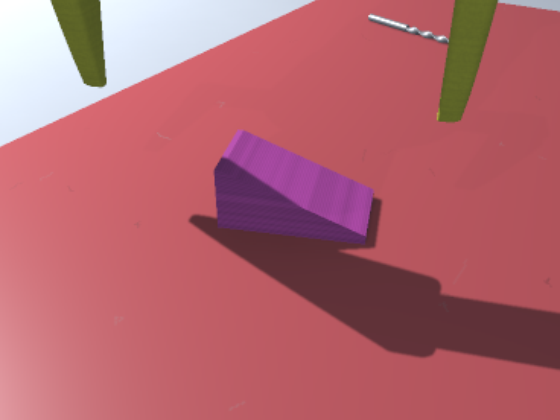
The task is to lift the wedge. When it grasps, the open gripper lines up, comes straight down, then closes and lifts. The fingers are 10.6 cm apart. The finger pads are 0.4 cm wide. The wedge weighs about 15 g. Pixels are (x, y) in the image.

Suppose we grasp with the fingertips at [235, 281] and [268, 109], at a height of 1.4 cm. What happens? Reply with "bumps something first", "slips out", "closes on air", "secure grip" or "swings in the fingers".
secure grip
